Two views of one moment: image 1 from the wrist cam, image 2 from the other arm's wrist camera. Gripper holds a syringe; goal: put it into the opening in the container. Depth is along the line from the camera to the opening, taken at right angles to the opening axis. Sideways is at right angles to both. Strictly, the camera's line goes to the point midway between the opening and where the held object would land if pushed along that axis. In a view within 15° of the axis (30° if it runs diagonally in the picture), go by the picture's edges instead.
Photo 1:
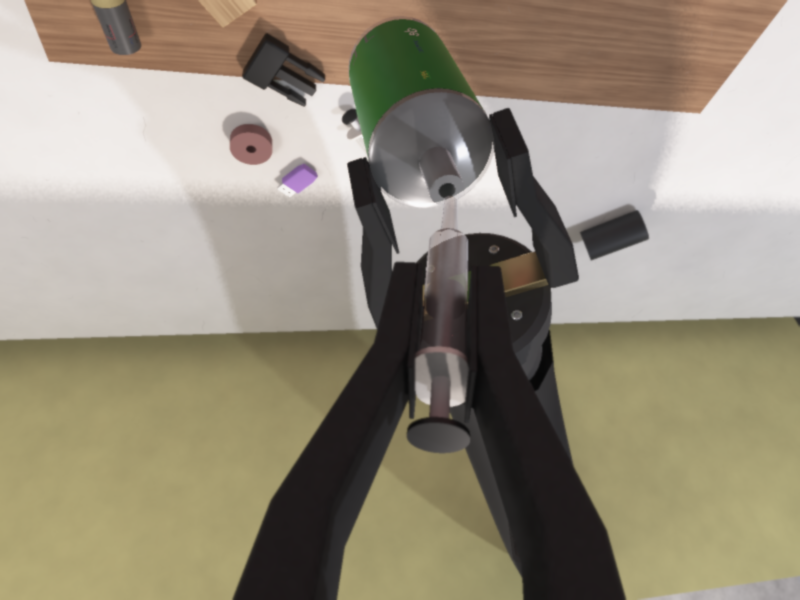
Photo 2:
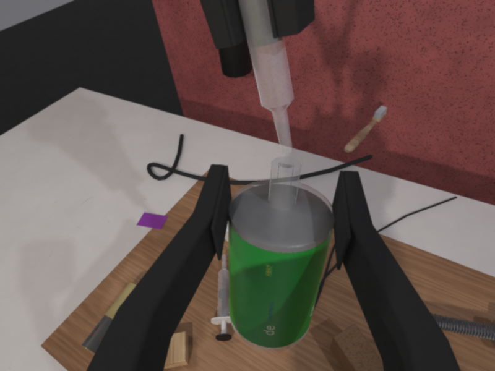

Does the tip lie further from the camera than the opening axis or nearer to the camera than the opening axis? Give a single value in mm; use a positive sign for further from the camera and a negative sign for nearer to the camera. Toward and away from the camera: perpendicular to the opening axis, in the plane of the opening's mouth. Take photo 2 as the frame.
-0.1

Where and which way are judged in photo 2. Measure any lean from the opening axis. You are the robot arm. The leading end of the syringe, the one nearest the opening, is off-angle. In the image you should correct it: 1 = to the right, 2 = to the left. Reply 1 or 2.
2

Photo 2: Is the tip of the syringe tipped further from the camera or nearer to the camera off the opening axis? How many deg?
nearer, 0.9°

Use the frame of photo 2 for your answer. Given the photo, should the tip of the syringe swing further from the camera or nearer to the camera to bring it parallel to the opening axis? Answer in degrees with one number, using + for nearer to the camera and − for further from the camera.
-0.9
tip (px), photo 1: [450, 201]
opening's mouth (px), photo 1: [447, 190]
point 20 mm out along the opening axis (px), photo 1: [461, 227]
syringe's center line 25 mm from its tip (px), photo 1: [447, 253]
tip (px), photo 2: [287, 151]
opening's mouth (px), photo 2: [286, 164]
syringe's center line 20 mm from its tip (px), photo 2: [277, 101]
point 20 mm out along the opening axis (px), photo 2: [291, 117]
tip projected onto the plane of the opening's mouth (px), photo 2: [285, 164]
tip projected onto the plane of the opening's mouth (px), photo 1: [446, 191]
